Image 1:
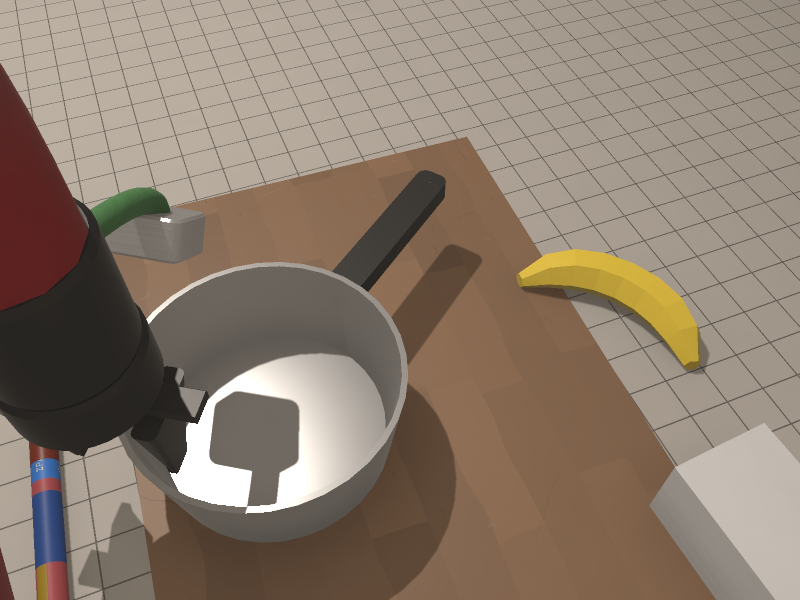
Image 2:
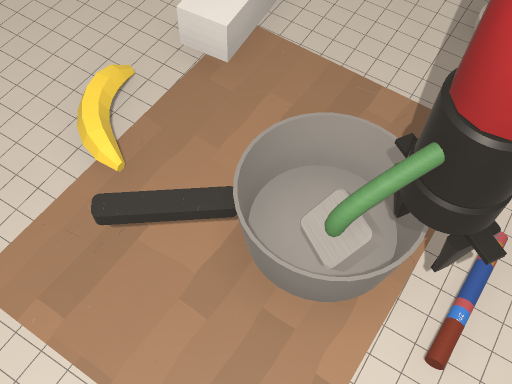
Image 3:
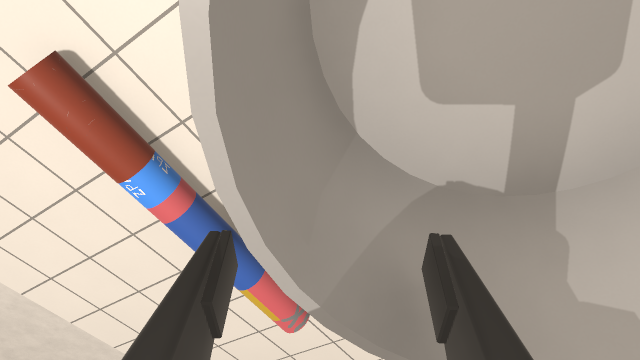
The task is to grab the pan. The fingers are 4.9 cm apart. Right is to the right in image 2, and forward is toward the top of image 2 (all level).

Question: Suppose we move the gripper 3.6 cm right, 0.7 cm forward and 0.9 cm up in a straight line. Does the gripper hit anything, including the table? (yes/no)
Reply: yes
